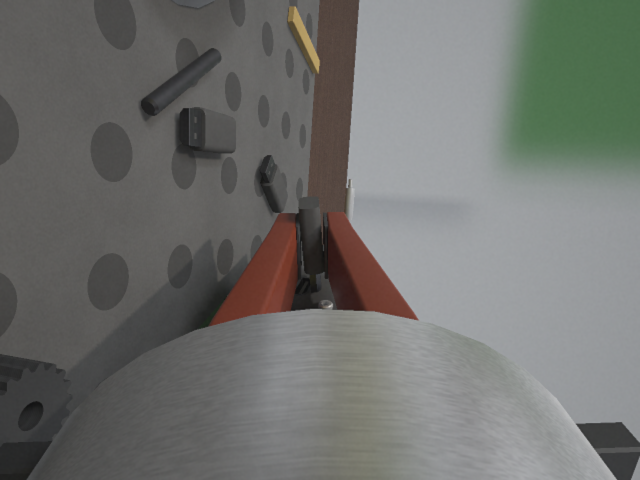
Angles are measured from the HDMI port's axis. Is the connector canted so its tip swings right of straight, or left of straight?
Right
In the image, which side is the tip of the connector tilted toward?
Right
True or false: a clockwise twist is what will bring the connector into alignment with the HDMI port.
True
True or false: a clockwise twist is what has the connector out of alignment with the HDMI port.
False
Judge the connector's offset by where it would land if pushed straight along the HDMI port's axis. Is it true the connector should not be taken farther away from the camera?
No
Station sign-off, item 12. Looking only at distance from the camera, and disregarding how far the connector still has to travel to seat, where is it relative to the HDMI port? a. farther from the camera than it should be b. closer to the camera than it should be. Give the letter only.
b
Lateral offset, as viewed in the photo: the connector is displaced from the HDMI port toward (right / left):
Right
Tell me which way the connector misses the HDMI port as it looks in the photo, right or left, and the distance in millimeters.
Right, 5.4 millimeters
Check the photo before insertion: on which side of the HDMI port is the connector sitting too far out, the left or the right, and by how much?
The right, 5.4 mm
